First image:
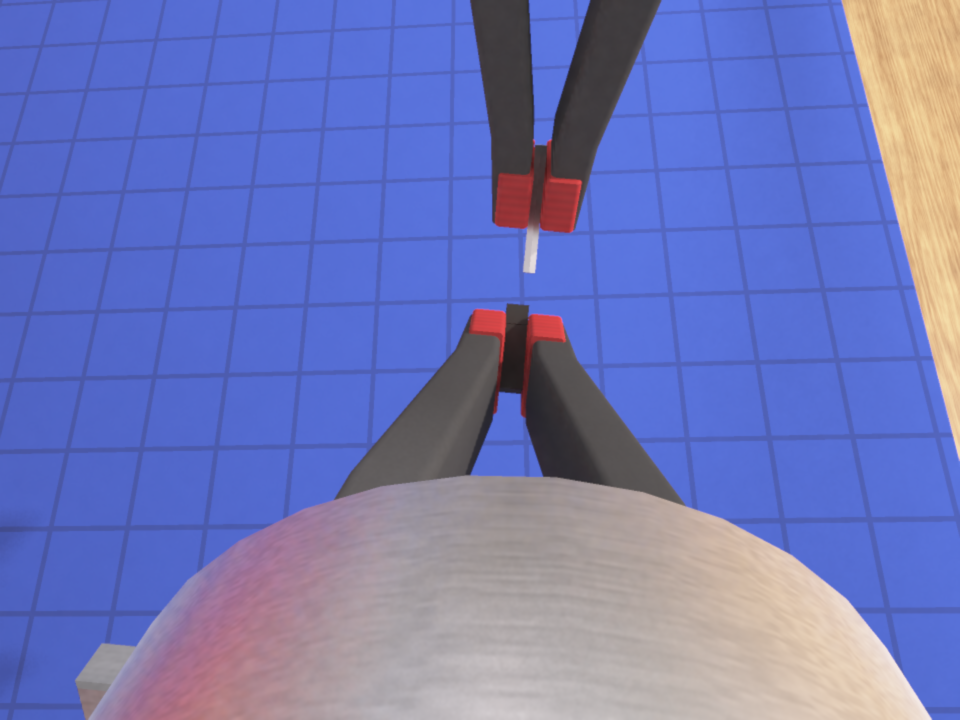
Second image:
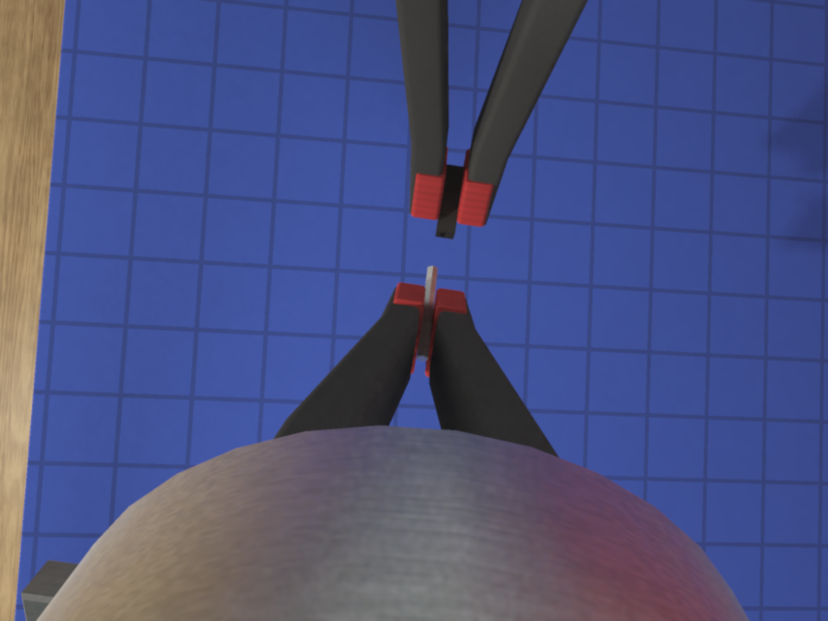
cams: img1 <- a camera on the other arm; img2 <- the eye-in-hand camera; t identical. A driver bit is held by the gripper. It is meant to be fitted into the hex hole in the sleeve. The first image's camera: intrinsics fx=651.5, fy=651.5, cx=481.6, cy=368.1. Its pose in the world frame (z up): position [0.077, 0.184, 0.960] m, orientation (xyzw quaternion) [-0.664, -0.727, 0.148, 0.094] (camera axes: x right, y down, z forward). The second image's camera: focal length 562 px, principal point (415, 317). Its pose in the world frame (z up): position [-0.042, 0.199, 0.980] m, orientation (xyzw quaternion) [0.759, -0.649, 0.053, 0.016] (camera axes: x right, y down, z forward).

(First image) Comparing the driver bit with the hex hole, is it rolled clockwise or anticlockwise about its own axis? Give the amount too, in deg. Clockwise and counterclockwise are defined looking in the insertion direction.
Hard to tell from this view: somewhere between 20 deg clockwise and 15 deg anticlockwise. A closer look or another angle would help.

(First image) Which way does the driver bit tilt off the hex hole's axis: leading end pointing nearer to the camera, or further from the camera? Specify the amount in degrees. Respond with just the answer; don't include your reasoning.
24 deg further

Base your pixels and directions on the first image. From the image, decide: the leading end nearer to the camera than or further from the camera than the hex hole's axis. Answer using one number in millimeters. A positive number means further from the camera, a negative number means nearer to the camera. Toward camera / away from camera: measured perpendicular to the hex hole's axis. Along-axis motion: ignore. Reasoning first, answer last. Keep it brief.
The first image: leading end at (528, 273), hex hole at (517, 308)
The second image: leading end at (432, 268), hex hole at (445, 234)
Let g be the gap along the axis, d the offset away from the first image's camera, and s the offset to the right in the first image
s ≈ 2.5 mm
In the first image it looks 10.3 mm out along the axis: 0.95 g - 0.32 d = 10.3
In the second image it looks 11.8 mm out along the axis: 0.95 g + 0.32 d - 0.03 s = 11.8
Solving: g = 11.7 mm, d = 2.5 mm
Final answer: 2.5

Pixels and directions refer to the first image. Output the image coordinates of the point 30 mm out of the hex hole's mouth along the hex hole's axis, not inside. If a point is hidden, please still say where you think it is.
(525, 210)

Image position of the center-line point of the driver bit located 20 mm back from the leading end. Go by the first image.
(535, 202)

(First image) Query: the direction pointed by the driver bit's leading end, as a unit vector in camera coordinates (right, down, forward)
[-0.08, 0.98, 0.20]

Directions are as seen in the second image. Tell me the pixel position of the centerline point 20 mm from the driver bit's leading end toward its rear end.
(427, 316)

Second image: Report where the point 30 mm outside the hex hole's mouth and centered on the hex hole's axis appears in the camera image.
(433, 321)

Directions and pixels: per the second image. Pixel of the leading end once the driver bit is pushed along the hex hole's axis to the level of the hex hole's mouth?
(437, 236)

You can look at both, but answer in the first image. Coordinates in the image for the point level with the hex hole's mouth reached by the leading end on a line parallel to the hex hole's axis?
(525, 311)
